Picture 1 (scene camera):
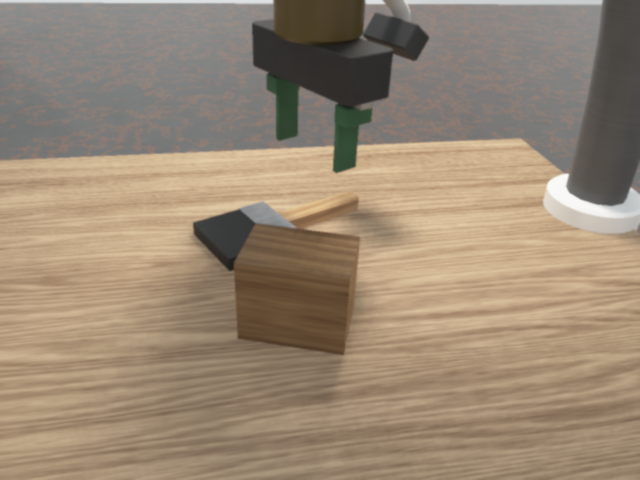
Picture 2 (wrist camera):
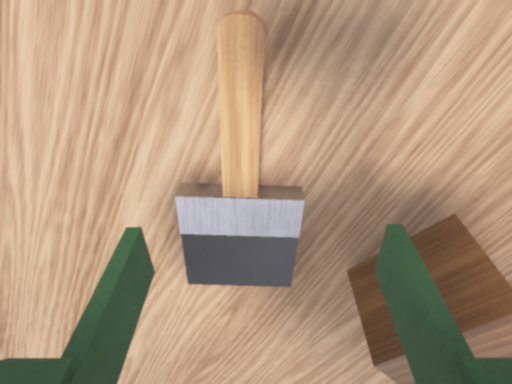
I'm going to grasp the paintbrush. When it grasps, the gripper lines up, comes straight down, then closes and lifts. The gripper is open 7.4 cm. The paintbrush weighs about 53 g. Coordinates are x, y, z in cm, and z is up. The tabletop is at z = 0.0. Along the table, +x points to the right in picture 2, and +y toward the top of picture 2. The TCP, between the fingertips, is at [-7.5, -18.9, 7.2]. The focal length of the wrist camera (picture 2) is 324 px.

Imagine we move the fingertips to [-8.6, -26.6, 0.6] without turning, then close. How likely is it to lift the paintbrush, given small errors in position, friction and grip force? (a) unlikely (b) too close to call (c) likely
c

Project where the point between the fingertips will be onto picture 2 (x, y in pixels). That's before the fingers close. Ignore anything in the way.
[242, 259]

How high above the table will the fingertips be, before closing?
0.6 cm
